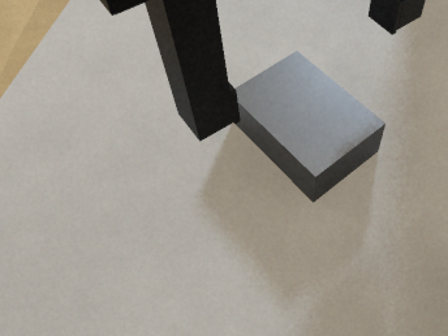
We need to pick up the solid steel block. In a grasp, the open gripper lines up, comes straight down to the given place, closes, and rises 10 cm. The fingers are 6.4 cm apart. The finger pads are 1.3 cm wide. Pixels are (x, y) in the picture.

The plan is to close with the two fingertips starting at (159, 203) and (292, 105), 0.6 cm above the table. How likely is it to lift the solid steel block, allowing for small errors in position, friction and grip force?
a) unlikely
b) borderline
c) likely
a
